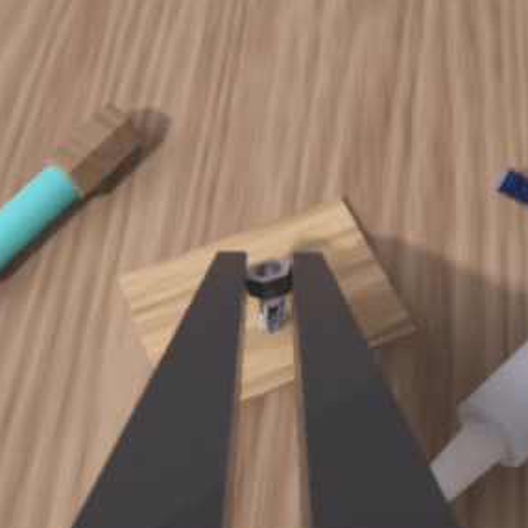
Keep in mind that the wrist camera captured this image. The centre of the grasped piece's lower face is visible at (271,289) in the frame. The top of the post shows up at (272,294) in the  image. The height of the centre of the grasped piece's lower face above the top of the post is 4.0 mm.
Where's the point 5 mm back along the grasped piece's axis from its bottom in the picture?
(267,269)

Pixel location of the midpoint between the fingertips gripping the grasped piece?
(269,276)

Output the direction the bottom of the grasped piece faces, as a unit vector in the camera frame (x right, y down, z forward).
[0.18, 0.87, 0.46]

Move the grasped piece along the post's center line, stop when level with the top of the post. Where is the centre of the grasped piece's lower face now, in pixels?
(271,297)

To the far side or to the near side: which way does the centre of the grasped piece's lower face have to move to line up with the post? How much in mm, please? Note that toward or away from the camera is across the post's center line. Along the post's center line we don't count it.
far side, 1 mm

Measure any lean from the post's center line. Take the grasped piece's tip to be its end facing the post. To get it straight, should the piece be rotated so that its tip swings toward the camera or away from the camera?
Away from the camera

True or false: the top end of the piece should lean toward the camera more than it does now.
True

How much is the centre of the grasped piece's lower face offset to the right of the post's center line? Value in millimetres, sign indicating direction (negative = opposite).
0

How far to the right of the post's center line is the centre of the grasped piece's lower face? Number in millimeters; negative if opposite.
0
